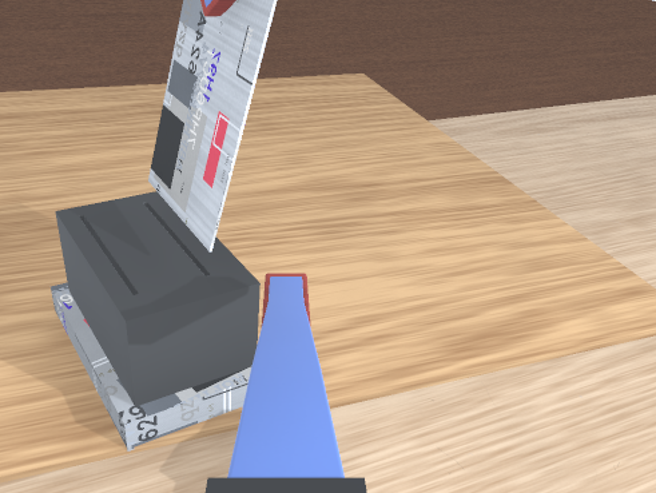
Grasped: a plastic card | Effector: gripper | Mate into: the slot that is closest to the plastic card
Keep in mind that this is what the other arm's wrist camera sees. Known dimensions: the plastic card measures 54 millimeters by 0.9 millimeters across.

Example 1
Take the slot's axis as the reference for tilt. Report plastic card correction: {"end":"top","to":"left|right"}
{"end":"top","to":"left"}

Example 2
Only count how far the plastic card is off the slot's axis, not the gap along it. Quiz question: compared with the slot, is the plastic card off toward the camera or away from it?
Toward it

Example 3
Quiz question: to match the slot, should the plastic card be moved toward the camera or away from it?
Away from it

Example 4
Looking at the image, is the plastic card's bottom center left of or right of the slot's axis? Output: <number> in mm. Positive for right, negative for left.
1.4

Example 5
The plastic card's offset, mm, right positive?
1.4 mm

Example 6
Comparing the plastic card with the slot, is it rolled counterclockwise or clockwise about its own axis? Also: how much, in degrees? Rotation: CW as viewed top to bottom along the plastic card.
1.6° clockwise

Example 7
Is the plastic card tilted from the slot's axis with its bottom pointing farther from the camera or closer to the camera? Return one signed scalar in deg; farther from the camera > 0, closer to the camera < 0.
-6.1

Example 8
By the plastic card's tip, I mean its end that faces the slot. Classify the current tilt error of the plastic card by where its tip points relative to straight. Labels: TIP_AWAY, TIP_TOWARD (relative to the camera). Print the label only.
TIP_TOWARD
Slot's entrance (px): [174, 235]
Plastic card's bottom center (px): [177, 213]
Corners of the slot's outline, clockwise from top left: [143, 203], [148, 202], [209, 273], [204, 274]
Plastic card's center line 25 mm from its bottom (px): [193, 142]
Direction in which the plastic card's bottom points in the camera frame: [-0.28, 0.83, 0.47]
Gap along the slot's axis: 11.3 mm
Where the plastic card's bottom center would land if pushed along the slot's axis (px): [178, 242]
